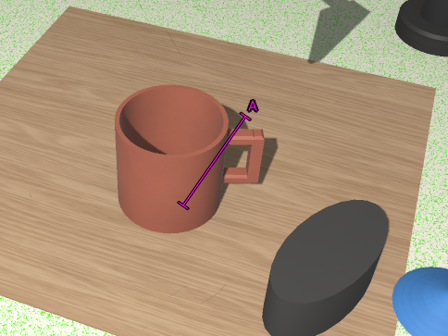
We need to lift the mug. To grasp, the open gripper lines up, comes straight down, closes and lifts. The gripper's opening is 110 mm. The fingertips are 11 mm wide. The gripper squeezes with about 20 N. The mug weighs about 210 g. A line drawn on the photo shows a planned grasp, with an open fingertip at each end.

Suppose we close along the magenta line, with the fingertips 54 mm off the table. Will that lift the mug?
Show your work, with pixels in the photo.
Open fingertips: (183, 205) and (245, 116)
Way in: clear.
The fingers overlap it by 25 mm from their tips.
Width at the pads: 60 mm
Once gripped, the pads press on it head-on.
Weight: about 210 g
Center of mass: (177, 165), 32 mm horizontally from the middle of where it's gripped
The pads can hold that.
Answer: Yes
